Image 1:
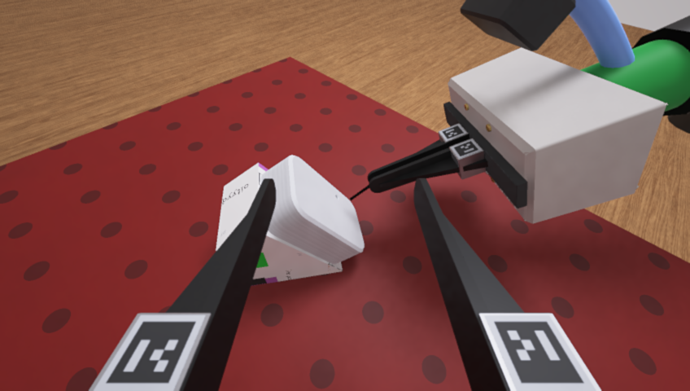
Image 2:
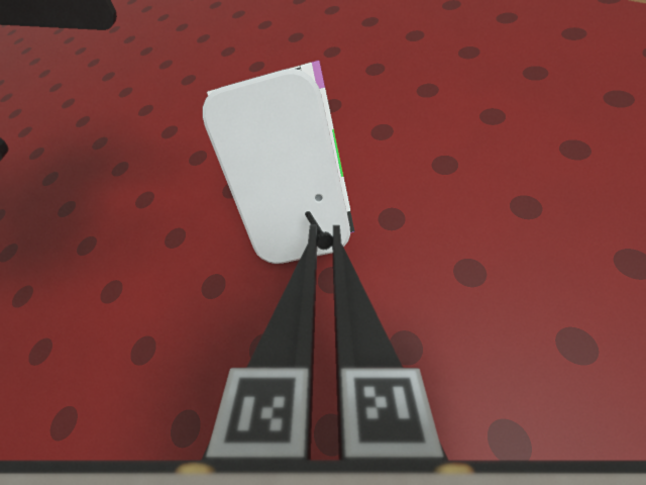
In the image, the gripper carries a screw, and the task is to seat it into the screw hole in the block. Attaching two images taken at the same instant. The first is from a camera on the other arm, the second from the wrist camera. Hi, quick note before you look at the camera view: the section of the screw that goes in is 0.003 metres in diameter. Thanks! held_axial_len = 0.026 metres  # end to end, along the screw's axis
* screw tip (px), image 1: (350, 199)
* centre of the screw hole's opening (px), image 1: (337, 197)
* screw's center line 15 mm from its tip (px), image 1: (365, 188)
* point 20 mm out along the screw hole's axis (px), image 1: (358, 185)
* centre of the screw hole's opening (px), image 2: (318, 198)
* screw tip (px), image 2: (307, 213)
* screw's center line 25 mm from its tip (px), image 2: (324, 241)
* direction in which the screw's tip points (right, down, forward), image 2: [-0.32, -0.52, 0.79]
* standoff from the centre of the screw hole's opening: 9 mm
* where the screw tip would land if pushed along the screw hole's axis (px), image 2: (308, 207)
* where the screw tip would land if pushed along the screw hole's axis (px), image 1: (340, 204)

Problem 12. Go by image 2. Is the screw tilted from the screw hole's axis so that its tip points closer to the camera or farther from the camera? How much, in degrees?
closer, 3.9°

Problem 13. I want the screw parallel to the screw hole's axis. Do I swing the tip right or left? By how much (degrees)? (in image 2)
right, 19.3°

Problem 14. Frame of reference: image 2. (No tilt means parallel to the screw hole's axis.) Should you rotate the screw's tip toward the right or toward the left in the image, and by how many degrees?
Toward the right, 19.3°

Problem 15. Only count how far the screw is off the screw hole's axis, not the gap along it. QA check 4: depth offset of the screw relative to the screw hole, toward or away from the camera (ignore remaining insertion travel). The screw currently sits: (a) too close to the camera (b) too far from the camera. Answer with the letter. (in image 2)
b

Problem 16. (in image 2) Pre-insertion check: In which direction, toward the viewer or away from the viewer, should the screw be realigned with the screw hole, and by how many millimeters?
Toward the viewer, 5 mm

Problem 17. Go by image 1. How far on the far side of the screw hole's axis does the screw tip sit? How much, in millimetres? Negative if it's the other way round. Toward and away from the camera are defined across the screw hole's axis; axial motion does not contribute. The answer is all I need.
-1

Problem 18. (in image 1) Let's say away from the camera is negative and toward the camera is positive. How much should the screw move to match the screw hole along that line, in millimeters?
-1 mm
